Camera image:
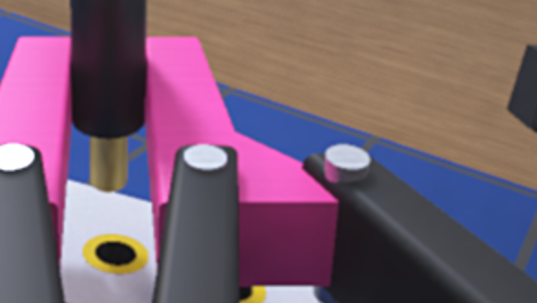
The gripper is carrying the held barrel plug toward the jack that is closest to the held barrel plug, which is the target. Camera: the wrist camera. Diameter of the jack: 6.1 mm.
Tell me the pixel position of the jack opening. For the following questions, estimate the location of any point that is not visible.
[115, 253]
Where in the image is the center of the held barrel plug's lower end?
[108, 185]
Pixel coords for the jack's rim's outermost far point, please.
[116, 241]
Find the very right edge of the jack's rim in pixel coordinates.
[136, 255]
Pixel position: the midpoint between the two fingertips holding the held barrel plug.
[108, 71]
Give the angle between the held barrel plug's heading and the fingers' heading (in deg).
90°
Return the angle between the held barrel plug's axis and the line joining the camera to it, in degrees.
55°
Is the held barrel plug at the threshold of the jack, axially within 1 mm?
no
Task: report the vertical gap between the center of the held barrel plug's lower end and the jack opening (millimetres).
7.4 mm
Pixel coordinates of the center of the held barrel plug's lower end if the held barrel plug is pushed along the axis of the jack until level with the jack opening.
[104, 230]
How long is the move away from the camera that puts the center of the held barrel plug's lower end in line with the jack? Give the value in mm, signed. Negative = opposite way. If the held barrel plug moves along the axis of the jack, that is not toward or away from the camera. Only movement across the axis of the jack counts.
-5.5
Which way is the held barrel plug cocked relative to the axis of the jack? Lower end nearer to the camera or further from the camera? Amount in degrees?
further, 4°
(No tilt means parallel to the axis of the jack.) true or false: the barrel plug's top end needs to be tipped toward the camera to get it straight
false
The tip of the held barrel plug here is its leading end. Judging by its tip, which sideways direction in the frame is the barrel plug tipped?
Right
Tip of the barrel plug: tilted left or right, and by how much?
Right by 5°
